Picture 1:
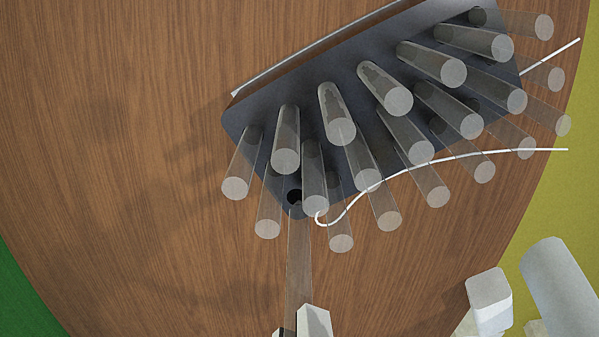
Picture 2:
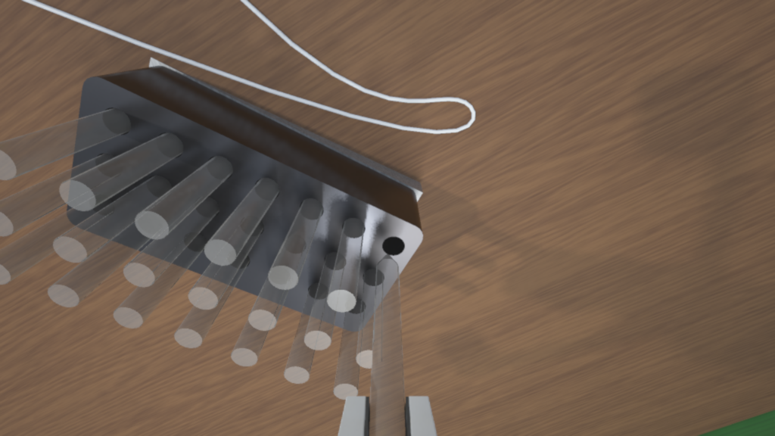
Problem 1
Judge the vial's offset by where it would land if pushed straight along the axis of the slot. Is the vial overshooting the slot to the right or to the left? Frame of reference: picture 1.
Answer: right

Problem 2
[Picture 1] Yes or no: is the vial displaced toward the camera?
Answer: Yes

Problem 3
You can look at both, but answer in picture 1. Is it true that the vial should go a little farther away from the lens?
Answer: Yes
